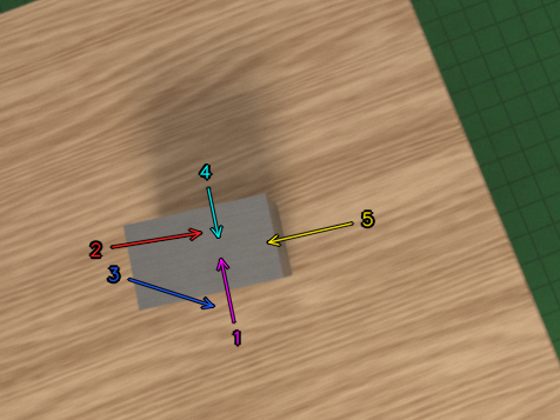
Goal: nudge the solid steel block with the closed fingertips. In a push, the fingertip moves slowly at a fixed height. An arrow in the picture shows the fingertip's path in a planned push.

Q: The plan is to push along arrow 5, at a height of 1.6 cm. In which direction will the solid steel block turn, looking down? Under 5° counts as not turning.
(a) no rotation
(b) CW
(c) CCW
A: a
